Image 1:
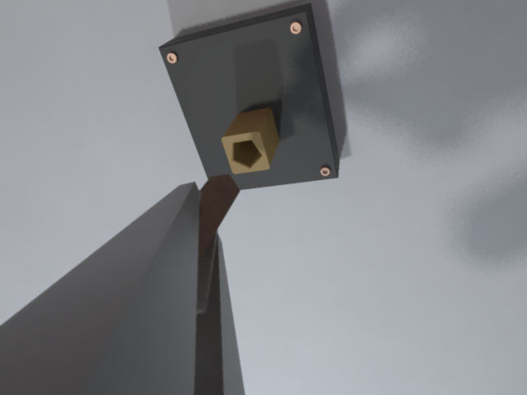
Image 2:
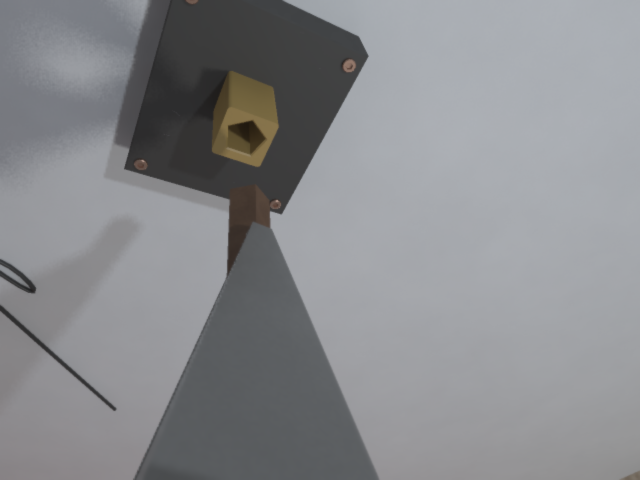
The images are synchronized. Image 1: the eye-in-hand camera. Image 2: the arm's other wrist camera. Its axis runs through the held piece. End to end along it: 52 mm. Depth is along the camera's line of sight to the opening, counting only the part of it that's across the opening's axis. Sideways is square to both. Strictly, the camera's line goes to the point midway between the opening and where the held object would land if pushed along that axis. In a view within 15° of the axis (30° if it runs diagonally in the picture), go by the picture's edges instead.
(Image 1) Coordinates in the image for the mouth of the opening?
[245, 153]
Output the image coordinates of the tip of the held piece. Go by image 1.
[223, 187]
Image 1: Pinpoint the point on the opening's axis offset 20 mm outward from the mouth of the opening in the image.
[234, 177]
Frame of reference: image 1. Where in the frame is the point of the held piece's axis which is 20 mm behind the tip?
[204, 215]
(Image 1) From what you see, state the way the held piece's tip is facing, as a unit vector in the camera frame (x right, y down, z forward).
[0.22, -0.47, 0.86]
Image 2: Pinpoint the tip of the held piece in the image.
[247, 199]
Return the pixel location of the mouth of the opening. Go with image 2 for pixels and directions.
[244, 138]
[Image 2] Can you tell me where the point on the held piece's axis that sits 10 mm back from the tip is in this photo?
[247, 224]
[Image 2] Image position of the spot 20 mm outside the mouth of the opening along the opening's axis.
[246, 173]
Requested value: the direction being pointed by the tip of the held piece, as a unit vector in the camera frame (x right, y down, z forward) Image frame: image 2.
[-0.10, -0.74, 0.67]
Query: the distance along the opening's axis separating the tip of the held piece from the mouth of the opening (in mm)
30.3 mm
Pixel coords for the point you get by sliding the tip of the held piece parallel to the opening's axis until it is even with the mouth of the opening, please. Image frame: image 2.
[245, 143]
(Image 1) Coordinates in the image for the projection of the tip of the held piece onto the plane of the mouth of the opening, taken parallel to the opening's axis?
[243, 150]
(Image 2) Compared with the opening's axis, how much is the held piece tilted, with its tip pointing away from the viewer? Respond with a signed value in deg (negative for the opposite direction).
-5
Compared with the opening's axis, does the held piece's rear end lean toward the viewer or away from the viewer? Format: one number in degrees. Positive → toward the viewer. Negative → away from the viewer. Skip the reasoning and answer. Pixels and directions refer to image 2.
-5
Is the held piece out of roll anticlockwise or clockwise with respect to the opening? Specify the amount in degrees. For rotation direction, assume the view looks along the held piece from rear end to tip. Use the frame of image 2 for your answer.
0 degrees
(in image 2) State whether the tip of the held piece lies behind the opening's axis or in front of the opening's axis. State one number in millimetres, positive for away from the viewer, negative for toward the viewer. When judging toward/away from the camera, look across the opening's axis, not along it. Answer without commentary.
+1.8
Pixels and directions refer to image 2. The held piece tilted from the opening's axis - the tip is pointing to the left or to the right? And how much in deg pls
right, 2 degrees
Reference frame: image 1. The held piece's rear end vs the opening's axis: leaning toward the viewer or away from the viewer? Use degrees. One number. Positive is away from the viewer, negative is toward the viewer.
-4
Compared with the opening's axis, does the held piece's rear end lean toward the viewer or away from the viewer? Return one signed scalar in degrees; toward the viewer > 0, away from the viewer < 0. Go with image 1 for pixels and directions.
+4
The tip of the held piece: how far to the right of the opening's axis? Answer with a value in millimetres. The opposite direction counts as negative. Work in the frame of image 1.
-1.6
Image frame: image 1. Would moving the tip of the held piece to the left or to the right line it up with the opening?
right
